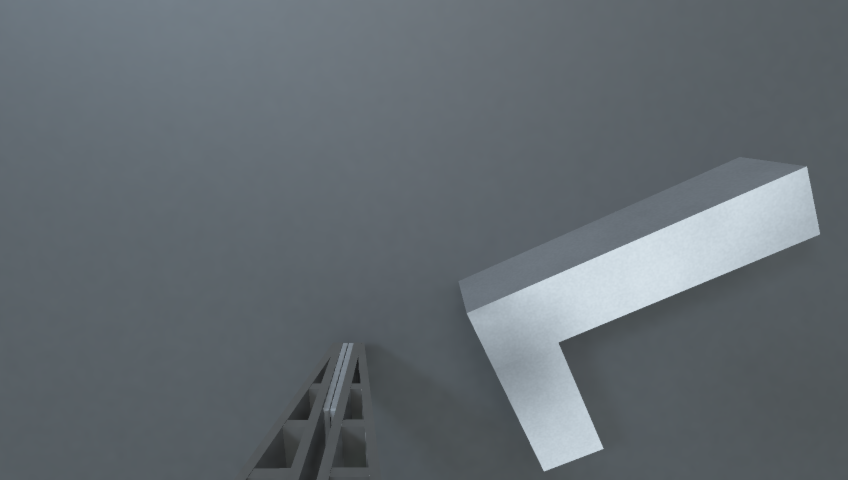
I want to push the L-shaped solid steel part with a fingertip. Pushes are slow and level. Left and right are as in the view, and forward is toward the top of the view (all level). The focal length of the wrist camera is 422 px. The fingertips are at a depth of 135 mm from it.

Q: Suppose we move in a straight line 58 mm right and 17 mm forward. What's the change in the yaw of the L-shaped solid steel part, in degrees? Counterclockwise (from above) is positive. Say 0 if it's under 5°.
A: 0
